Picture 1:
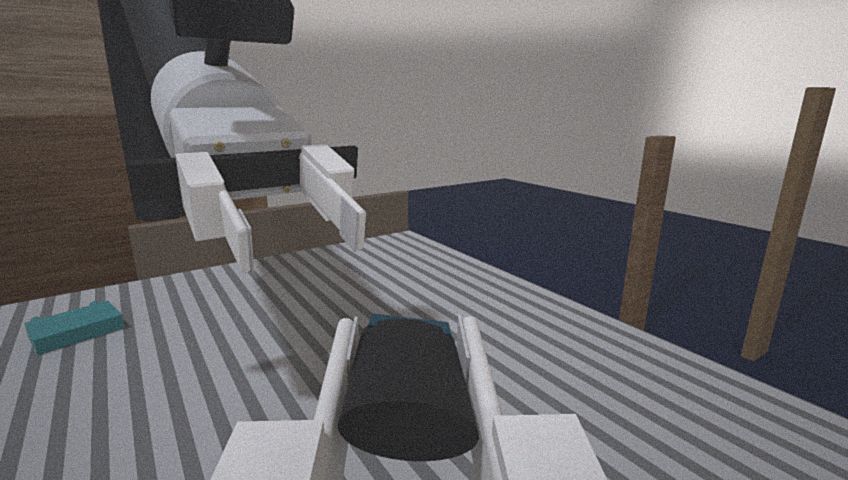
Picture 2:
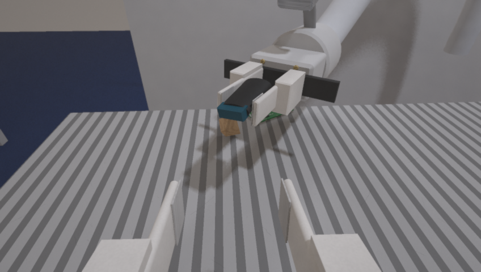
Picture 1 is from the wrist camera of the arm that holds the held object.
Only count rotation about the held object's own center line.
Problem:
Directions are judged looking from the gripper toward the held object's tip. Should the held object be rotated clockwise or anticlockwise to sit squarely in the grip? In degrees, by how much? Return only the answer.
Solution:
8° anticlockwise

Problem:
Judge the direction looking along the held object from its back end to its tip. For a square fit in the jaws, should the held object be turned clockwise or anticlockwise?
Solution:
Anticlockwise

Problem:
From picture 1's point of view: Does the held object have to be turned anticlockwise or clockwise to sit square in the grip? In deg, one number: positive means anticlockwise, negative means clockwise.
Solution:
8
